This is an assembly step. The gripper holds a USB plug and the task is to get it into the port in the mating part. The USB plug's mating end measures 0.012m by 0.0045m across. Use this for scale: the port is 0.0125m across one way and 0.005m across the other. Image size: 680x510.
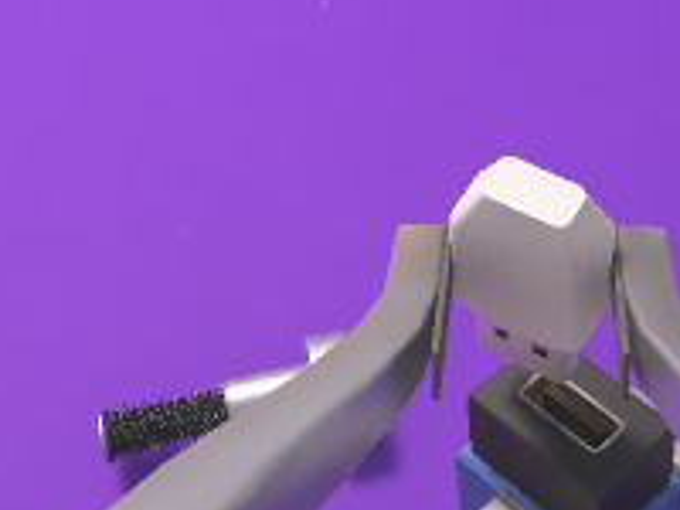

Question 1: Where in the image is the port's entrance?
(571, 409)
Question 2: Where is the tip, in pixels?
(528, 352)
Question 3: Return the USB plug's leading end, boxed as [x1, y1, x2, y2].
[477, 319, 580, 387]
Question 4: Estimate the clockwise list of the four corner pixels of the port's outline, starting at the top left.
(520, 393), (547, 369), (622, 425), (595, 451)
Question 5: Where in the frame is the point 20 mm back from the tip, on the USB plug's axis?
(531, 261)
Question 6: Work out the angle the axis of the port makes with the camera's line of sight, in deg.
34
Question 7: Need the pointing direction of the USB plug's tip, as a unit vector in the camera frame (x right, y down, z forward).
[-0.01, 0.59, 0.81]
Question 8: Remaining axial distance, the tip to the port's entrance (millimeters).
6 mm
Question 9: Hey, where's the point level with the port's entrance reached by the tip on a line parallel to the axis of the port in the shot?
(529, 381)
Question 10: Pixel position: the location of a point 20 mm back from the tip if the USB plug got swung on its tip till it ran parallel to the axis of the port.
(526, 248)
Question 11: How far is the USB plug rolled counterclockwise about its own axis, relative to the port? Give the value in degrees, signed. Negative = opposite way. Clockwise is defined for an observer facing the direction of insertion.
15
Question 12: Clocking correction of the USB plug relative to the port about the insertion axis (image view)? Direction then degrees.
CW 15 deg
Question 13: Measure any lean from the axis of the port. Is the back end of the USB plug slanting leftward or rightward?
It slants rightward.
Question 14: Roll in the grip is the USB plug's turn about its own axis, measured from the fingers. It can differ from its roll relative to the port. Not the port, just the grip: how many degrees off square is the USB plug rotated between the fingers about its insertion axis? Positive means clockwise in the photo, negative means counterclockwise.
28°
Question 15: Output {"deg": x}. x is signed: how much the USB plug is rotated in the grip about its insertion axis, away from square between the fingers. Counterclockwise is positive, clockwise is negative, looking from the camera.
{"deg": -28}
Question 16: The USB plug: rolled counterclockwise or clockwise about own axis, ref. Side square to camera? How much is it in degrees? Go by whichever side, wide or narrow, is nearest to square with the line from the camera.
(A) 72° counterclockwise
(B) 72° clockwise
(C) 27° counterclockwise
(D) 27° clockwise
D
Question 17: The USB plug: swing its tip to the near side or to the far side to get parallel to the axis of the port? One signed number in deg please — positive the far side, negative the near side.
-5
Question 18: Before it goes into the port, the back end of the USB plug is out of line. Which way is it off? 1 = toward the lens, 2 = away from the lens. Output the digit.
1
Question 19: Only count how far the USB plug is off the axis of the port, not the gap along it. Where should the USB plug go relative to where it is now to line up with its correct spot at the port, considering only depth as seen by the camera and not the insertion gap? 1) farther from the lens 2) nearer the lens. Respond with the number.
2
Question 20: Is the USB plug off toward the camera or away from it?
away
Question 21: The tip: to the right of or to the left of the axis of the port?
Left
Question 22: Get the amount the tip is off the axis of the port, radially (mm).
7
